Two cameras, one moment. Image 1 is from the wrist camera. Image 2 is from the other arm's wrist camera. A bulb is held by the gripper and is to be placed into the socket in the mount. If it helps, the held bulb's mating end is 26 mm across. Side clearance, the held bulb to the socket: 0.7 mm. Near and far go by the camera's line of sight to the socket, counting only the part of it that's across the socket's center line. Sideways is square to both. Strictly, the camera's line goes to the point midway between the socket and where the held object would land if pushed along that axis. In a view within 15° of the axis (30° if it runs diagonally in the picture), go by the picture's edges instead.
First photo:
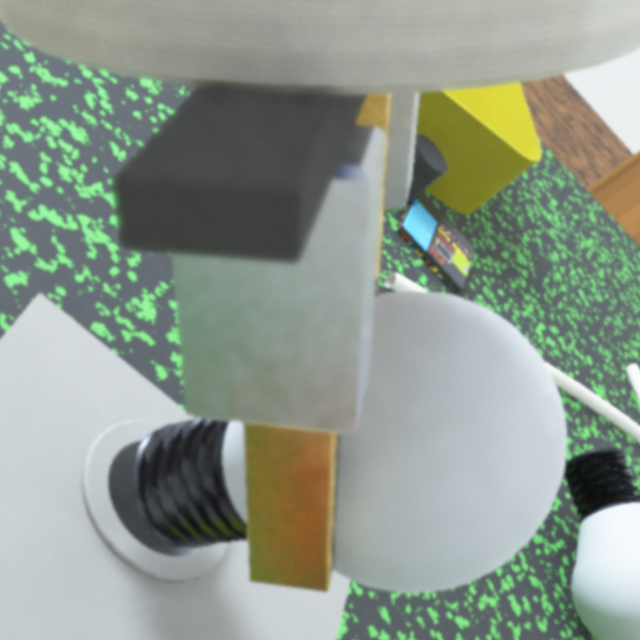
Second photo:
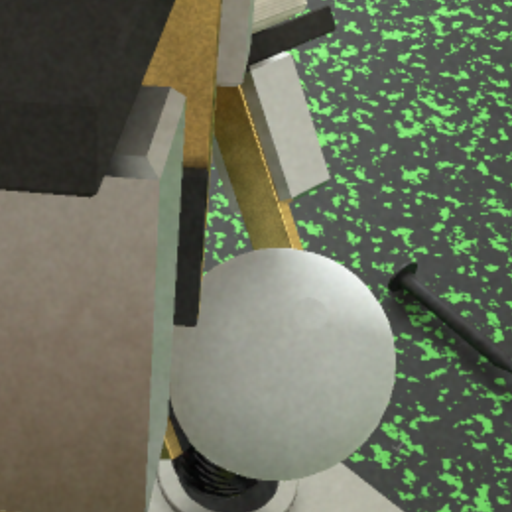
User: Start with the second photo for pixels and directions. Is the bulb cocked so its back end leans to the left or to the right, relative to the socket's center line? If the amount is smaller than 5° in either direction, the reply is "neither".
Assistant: right

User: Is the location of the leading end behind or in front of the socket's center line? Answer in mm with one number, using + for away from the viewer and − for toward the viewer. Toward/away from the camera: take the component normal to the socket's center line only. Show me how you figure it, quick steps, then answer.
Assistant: The second photo: leading end at (216, 454), socket at (228, 472)
The first photo: leading end at (175, 487), socket at (163, 497)
Let g be the gap along the axis, d the offset away from the second photo's camera, and s the offset to the right in the second photo
s ≈ -4.0 mm
In the second photo it looks 3.7 mm out along the axis: 0.61 g + 0.79 d + 0.01 s = 3.7
In the first photo it looks -0.2 mm across the axis (down is positive): -0.8 d + 0.6 s = -0.2
Solving: g = 9.7 mm, d = -2.7 mm
So: -2.7

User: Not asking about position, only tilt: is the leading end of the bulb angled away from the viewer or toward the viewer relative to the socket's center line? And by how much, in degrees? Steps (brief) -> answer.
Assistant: Leading end at (216, 454)
50 mm back along its center line: (268, 376)
If it were straight, that would be at (249, 319)
The difference has a component of 44.4 px toward the viewer
At about 3.31 px/mm, that's 44.4 / 3.31 = 13.4 mm
Its back end leans asin(13.4 / 50) = 16° that way, so its leading end points away from the viewer
So: away, 16°
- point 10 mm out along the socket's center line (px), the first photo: (190, 477)
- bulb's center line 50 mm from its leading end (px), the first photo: (379, 448)
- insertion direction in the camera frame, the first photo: [-0.65, 0.42, 0.64]
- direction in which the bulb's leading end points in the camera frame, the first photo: [-0.77, 0.14, 0.63]
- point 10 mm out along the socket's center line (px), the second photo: (234, 449)
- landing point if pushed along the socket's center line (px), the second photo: (211, 476)
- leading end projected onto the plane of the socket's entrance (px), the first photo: (149, 506)

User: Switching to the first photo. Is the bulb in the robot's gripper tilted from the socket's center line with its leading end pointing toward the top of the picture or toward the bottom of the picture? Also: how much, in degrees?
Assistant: up, 17°
